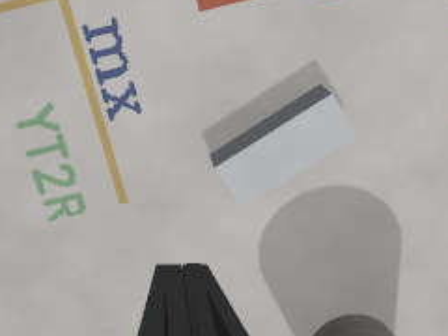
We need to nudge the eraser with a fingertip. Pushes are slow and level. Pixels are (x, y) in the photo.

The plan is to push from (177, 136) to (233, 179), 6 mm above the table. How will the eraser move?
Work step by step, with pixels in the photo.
In the photo, it goes mostly right.
The center of mass is at (281, 145).
The push's line passes below the center of mass.
Pushing right, below the center of mass, turns it counterclockwise.
Answer: It slides, and turns counterclockwise by about 25° (seen from above).
